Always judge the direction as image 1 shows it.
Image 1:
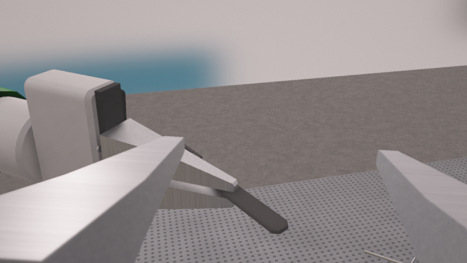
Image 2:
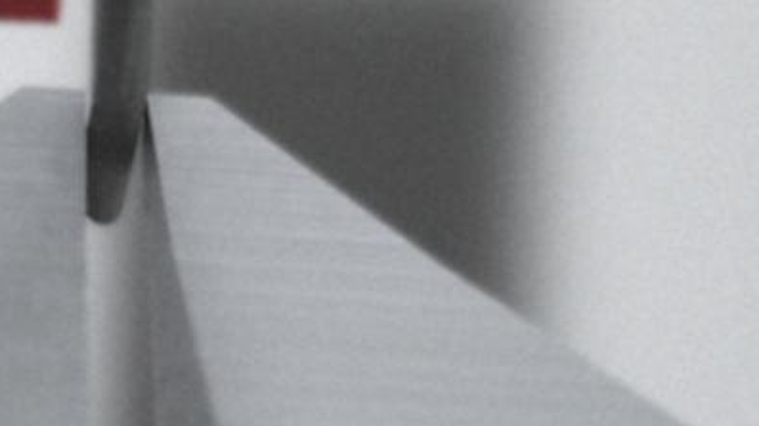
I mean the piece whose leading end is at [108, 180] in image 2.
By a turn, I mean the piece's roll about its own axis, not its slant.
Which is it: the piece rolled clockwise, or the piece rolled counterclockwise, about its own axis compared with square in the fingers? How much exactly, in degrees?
8° counterclockwise

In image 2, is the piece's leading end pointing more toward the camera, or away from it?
away
